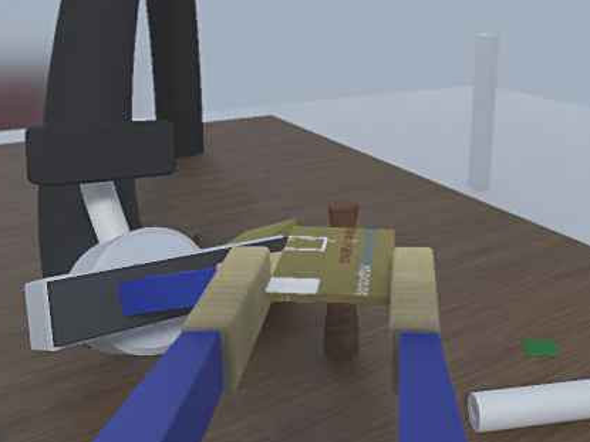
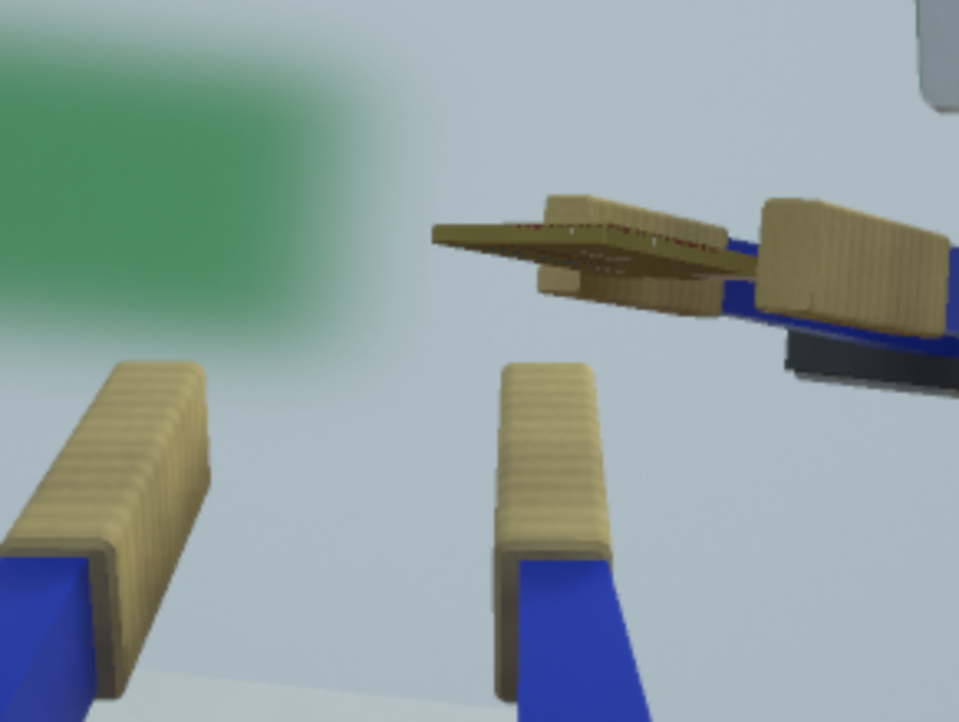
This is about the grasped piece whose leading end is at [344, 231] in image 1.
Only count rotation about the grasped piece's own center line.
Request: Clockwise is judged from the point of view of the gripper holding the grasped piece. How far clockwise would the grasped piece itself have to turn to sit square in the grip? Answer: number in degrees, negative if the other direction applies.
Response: -2.0
